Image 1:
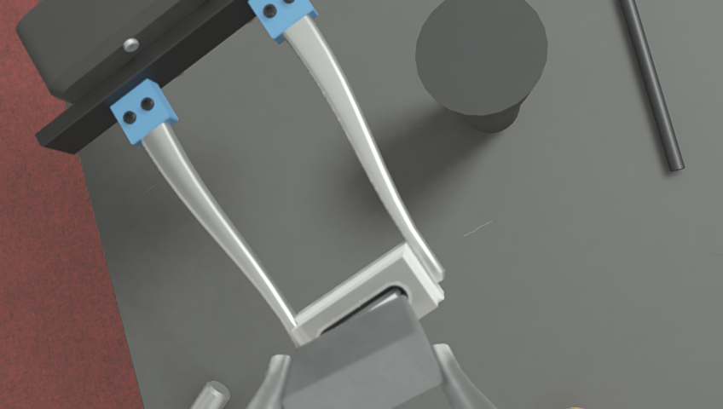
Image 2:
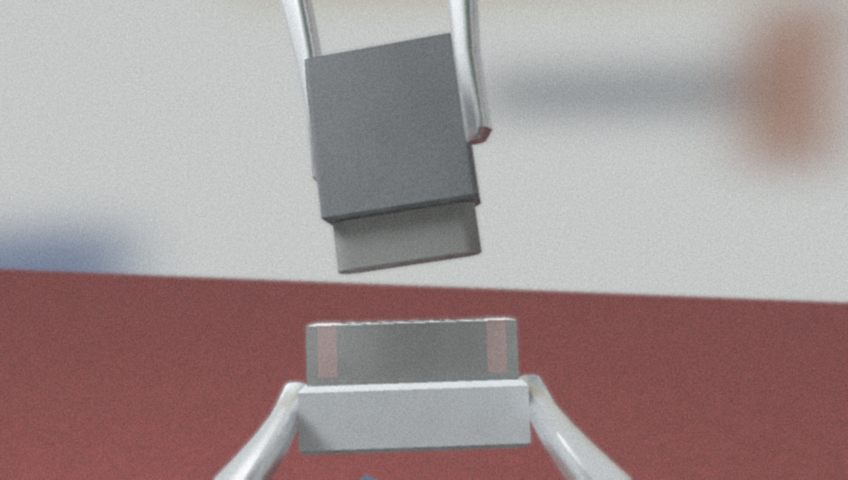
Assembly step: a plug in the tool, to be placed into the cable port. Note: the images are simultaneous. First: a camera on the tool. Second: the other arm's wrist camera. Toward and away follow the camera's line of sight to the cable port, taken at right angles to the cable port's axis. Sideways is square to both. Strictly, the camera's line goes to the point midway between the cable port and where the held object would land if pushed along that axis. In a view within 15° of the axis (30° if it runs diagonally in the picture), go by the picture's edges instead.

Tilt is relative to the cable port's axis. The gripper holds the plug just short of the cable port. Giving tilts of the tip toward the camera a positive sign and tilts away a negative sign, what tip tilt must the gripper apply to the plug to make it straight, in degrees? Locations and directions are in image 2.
-5°
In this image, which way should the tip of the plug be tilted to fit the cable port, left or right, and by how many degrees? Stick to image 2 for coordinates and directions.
Left, 6 degrees
